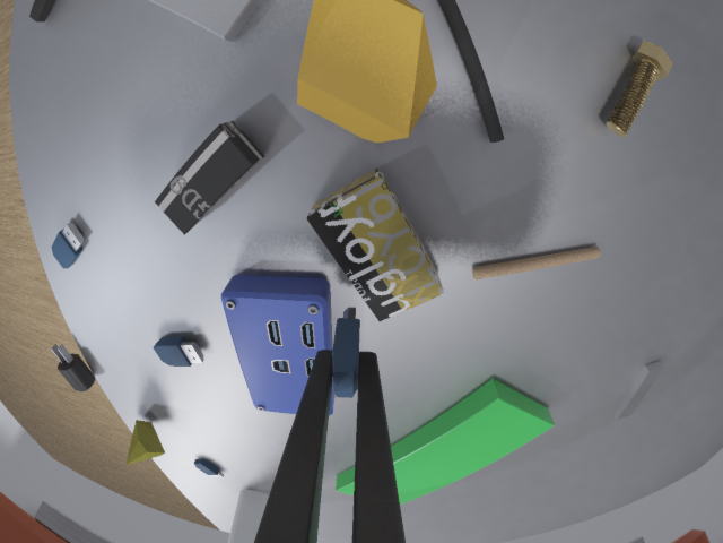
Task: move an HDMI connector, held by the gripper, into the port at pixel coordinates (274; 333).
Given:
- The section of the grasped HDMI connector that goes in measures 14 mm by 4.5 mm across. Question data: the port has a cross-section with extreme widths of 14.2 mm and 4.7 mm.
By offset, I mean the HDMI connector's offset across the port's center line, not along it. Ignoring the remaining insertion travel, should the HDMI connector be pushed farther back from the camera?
Yes.
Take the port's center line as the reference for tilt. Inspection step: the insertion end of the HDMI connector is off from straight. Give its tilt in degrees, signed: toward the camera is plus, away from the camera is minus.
-3.1°
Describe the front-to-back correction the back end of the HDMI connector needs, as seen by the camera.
Leaning away from the camera
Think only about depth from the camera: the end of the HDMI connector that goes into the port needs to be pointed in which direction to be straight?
Toward the camera
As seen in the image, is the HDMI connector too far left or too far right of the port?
Too far right
